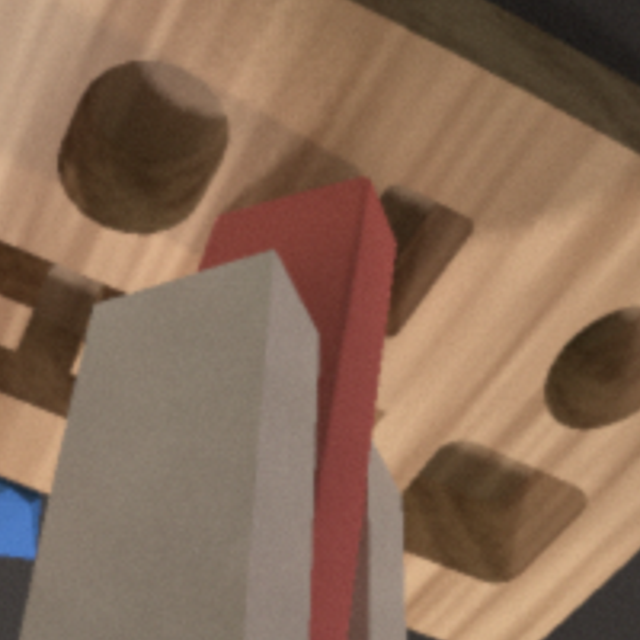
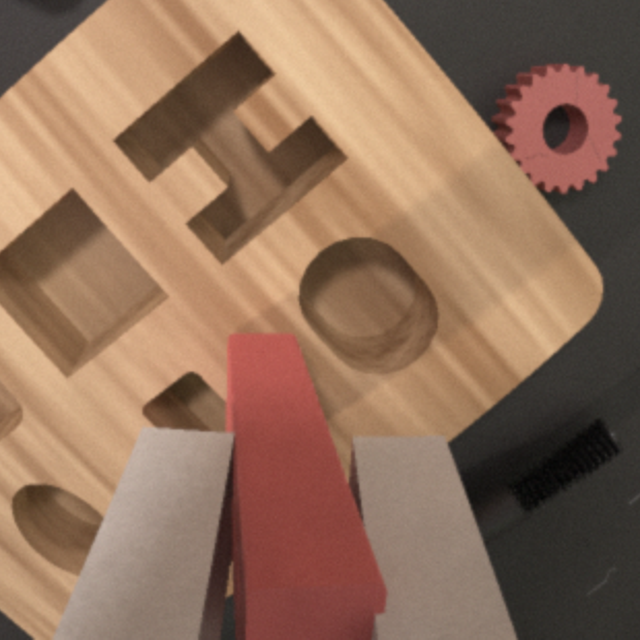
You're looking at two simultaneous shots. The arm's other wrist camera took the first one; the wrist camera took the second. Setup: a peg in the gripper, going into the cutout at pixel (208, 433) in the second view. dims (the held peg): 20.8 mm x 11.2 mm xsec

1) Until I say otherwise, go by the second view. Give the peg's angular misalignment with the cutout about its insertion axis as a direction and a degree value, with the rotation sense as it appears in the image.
clockwise 42 deg
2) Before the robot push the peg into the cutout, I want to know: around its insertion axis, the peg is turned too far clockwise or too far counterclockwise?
Too far clockwise
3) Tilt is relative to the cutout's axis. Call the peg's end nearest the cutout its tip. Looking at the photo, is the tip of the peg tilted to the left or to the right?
To the left.
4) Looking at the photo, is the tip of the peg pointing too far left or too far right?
It's pointing too far left.
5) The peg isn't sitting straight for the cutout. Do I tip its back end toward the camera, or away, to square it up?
Away
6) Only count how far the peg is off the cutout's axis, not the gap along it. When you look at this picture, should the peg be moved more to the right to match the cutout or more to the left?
left
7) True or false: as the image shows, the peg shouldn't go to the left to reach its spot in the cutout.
False
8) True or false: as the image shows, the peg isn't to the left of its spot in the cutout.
True
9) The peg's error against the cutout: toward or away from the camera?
Toward
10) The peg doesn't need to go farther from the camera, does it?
Yes, it does.
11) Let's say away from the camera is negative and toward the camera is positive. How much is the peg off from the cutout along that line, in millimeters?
+8.7 mm
